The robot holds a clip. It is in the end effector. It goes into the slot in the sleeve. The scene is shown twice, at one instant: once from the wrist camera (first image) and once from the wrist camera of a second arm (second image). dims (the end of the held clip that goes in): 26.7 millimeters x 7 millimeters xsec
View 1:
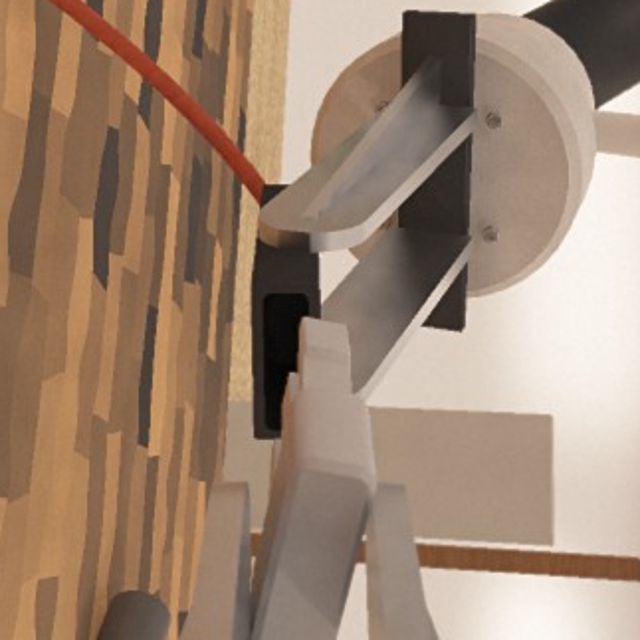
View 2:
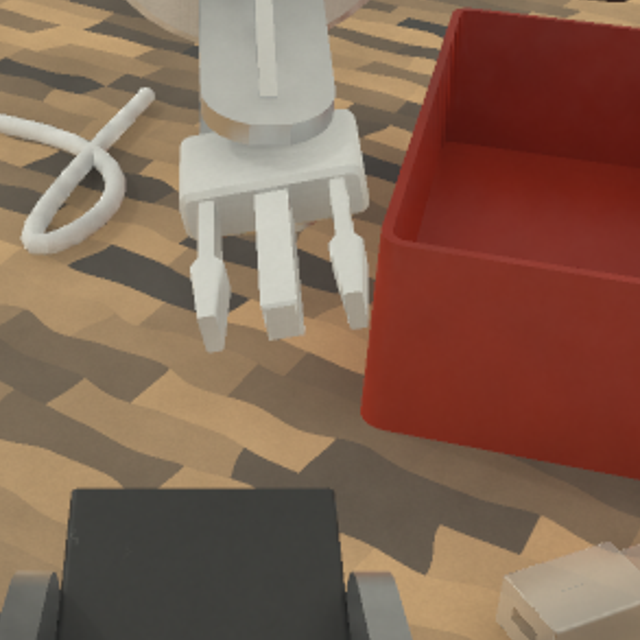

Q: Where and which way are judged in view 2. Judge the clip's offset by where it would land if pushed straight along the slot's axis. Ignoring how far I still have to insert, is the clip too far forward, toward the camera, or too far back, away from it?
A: It's too far forward.

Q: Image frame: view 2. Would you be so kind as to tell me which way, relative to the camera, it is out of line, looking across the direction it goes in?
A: Toward the camera

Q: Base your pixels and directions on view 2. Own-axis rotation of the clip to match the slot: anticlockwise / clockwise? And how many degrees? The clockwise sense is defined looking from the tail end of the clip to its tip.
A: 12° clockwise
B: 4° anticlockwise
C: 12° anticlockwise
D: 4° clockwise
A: C

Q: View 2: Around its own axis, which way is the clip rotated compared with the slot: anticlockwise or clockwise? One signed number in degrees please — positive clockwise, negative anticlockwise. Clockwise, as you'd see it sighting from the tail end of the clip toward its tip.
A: +12

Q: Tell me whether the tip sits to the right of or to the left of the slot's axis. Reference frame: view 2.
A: right

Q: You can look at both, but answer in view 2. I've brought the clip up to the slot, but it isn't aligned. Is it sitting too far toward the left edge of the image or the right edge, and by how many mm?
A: The right edge, 12 mm

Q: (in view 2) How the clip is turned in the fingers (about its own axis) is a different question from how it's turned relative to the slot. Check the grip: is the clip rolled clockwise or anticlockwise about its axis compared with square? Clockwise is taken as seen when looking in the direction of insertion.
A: clockwise
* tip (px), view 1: [308, 389]
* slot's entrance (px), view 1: [286, 363]
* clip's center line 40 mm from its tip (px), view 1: [309, 544]
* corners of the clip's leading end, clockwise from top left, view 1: [302, 316], [347, 325], [314, 461], [270, 452]
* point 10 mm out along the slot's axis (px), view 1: [285, 388]
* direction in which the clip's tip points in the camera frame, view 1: [0.01, -0.27, 0.96]
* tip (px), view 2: [283, 322]
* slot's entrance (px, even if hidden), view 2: [203, 520]
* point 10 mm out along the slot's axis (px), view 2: [203, 460]
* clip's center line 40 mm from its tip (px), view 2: [271, 165]
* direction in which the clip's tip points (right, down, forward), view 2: [0.00, 0.60, -0.80]
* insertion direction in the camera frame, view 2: [0.00, 0.60, -0.80]
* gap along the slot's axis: 33 mm
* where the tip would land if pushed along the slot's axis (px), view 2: [296, 498]
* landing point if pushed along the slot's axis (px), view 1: [307, 305]
